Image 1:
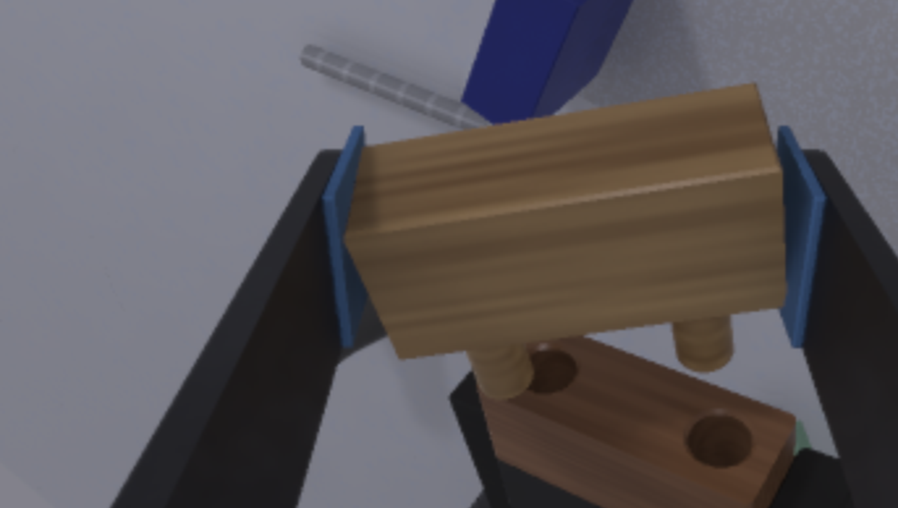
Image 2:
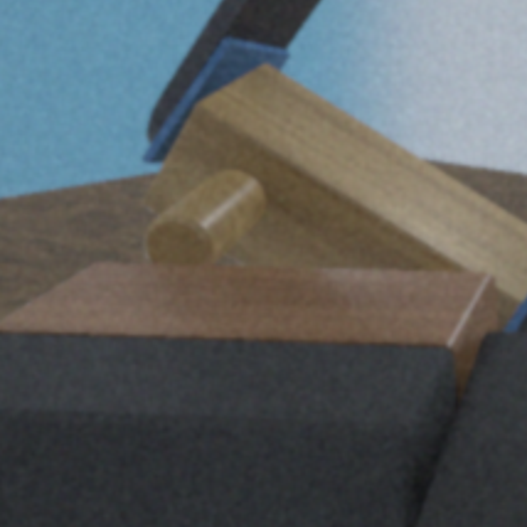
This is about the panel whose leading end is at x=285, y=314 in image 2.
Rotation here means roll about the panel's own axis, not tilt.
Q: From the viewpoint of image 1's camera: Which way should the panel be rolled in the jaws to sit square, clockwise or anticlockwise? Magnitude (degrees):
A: 1° clockwise

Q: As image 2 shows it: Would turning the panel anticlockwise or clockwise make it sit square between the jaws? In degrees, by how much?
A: 1° anticlockwise

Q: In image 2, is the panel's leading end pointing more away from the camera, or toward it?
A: toward
